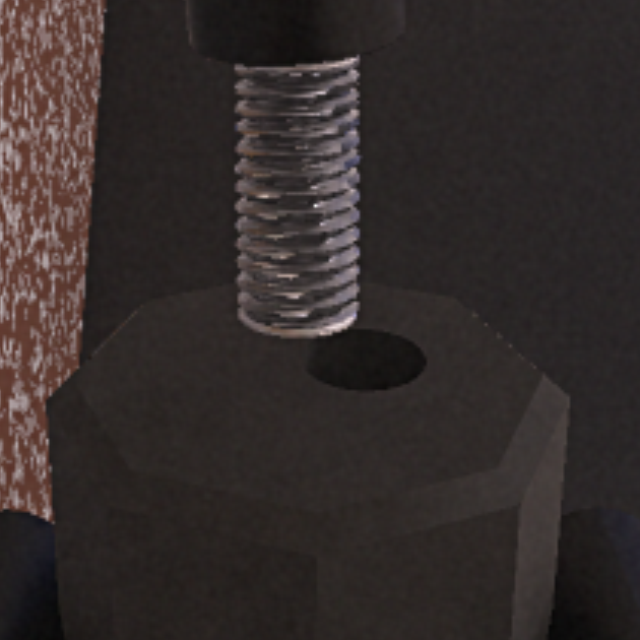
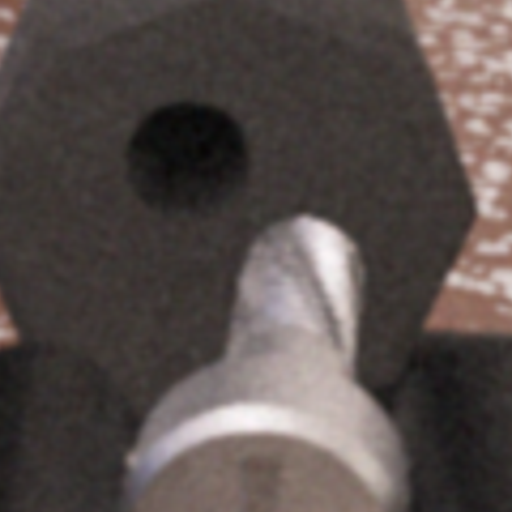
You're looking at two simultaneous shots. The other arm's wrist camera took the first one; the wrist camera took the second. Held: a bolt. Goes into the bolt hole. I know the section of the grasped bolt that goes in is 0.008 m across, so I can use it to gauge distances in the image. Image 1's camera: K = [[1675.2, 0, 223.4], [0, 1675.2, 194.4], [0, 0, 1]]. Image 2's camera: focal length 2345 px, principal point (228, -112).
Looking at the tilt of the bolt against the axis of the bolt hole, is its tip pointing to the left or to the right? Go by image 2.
right

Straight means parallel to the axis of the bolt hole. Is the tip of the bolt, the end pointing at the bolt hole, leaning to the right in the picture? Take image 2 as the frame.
Yes
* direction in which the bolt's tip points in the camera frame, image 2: [0.09, -0.23, 0.97]
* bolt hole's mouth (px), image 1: (363, 359)

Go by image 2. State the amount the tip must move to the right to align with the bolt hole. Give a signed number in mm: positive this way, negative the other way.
-7.3

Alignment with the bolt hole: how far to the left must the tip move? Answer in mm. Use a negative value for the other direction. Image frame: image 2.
7.3
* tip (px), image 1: (298, 317)
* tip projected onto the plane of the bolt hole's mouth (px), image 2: (297, 229)
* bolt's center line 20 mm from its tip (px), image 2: (282, 405)
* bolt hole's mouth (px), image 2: (188, 161)
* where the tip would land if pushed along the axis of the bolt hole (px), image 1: (297, 416)
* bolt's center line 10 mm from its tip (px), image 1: (297, 170)
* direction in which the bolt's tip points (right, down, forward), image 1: [0.02, 0.95, 0.30]

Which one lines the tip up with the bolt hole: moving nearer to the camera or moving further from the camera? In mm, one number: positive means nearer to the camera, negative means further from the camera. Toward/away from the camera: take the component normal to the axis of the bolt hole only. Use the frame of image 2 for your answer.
5.6

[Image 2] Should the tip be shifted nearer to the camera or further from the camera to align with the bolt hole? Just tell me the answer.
nearer
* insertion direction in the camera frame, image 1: [0.01, 0.91, 0.41]
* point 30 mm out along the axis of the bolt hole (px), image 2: (189, 342)
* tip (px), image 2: (303, 271)
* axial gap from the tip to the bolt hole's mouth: 7.5 mm

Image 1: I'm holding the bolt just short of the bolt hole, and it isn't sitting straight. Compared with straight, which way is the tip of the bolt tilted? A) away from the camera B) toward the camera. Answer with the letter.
B
